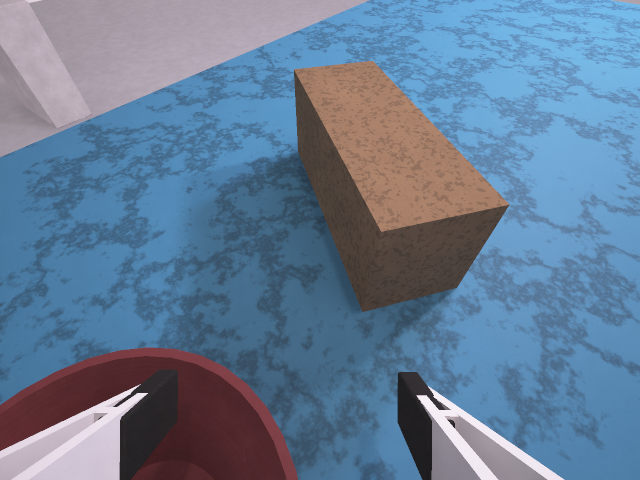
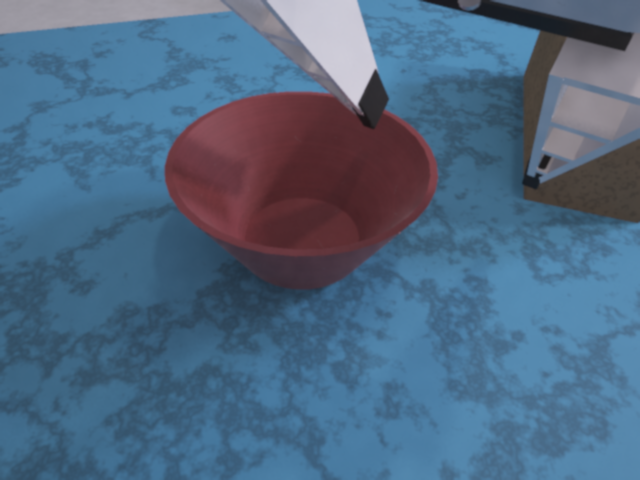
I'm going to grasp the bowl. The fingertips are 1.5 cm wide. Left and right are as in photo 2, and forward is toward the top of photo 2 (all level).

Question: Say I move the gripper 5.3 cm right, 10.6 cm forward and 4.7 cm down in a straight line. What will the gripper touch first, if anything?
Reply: The bowl
